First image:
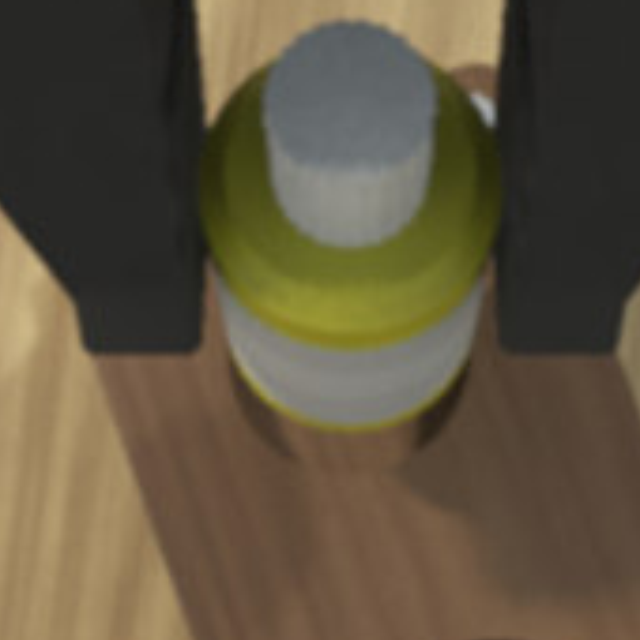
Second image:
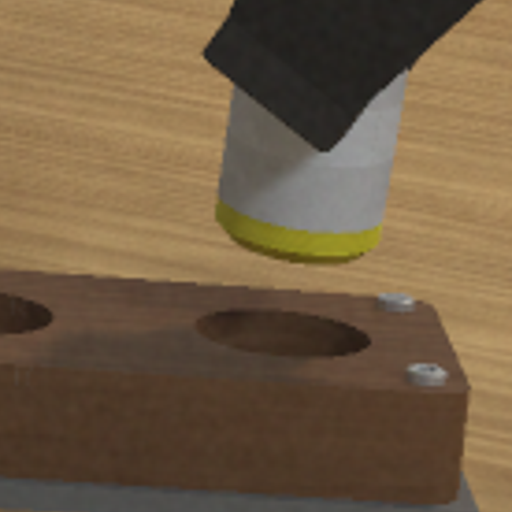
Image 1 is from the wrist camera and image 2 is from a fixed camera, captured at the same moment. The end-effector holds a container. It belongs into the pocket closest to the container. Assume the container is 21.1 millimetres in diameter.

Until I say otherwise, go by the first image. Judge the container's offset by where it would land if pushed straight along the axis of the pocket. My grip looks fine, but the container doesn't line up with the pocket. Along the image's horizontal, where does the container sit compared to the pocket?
To the right of it.

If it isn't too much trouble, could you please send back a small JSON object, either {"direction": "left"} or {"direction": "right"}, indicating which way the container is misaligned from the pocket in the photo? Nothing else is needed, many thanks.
{"direction": "right"}

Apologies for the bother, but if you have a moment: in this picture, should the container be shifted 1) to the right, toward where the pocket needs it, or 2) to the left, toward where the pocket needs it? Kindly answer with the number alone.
2

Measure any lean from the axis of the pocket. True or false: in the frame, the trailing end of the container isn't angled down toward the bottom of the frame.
True

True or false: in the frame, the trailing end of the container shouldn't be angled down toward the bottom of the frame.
False

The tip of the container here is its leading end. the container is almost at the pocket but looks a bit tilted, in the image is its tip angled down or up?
its tip is angled down.

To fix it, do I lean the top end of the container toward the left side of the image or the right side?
Left side

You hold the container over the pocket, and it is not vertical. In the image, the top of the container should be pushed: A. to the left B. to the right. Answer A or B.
A

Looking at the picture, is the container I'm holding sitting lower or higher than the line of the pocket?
higher

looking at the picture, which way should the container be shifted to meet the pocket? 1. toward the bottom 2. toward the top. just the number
1

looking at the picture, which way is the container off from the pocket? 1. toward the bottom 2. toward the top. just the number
2
